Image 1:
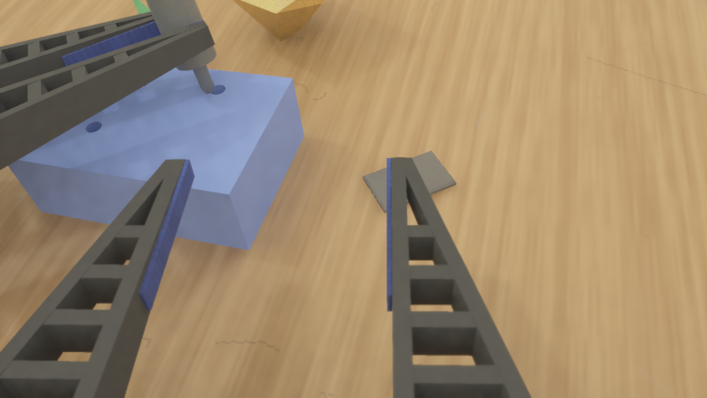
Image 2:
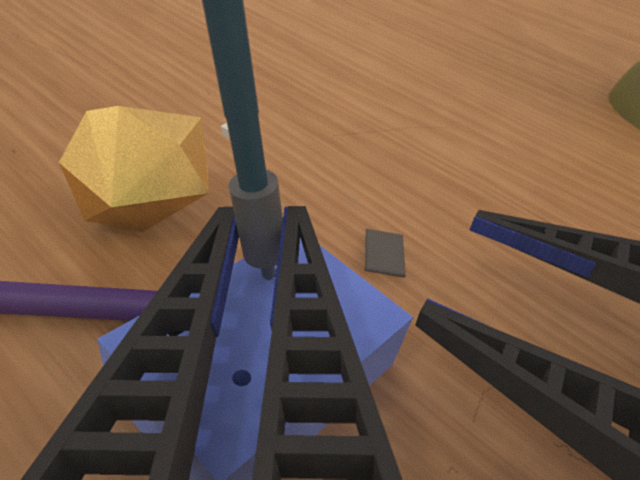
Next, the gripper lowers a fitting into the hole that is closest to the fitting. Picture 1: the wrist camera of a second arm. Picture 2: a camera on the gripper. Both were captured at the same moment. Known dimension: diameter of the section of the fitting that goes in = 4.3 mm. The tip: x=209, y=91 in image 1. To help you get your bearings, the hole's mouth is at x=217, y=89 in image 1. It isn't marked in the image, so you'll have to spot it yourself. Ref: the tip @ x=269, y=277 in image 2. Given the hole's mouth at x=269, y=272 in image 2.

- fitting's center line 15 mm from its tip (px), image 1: x=191, y=47
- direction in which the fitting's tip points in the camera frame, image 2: [0.04, 0.71, 0.70]
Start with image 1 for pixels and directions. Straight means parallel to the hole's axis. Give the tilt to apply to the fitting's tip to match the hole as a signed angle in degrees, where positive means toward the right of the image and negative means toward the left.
-4°
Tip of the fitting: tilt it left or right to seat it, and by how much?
Left by 4°
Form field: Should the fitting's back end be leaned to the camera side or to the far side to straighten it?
The back end should be leaned 11° to the camera side.
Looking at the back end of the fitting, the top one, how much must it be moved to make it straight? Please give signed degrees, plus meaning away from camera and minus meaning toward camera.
-11°
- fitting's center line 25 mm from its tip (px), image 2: x=258, y=216
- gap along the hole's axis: 0 mm
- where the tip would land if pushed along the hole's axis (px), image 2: x=269, y=278
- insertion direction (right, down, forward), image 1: [0.09, 0.66, 0.74]
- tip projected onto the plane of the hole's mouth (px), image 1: x=210, y=92
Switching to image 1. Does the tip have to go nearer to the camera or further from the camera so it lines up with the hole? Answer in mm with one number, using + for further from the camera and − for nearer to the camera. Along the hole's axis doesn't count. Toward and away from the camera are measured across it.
0
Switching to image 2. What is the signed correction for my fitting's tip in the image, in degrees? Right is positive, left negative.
-11°
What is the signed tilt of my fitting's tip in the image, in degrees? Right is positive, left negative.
11°
